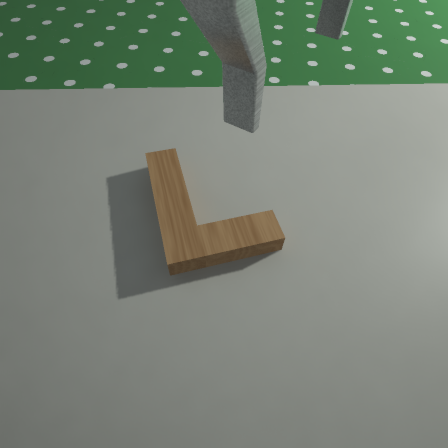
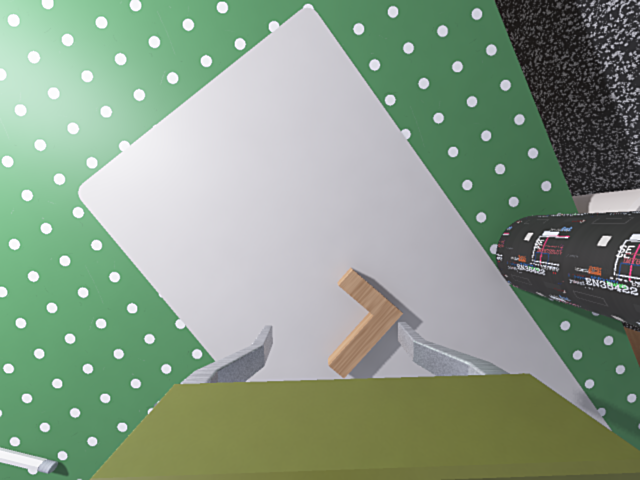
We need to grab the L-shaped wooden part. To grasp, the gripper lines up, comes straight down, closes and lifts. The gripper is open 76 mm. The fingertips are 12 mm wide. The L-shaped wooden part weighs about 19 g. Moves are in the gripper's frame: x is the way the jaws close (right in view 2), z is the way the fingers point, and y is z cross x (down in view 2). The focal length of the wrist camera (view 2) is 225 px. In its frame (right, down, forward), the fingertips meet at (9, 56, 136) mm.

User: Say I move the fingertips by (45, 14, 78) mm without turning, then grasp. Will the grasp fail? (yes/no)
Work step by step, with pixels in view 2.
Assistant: Open fingertips: (336, 308) and (415, 305)
Their height above the table: 9 mm
Way in: clear.
The fingers overlap it by 3 mm from their tips.
Width at the pads: 38 mm
Once gripped, the pads press on it head-on.
Weight: about 19 g
Center of mass: (363, 321), 21 mm horizontally from the middle of where it's gripped
The pads can hold that.
Answer: no
